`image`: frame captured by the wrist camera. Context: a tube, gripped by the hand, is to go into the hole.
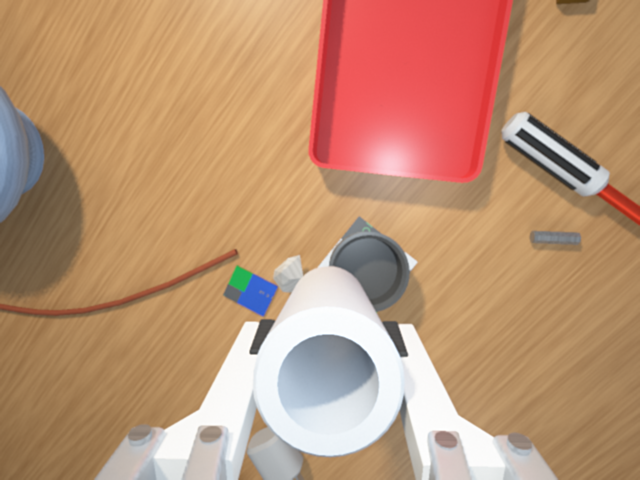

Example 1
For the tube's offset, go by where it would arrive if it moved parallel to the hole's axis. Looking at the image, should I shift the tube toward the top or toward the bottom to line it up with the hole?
Shift it toward the top of the image.
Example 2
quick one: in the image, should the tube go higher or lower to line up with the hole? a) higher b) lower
a
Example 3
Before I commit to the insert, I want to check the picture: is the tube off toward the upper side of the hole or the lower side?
It's off toward the lower side in the picture.
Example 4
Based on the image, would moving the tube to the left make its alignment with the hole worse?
Yes
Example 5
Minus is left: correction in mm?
23.4 mm
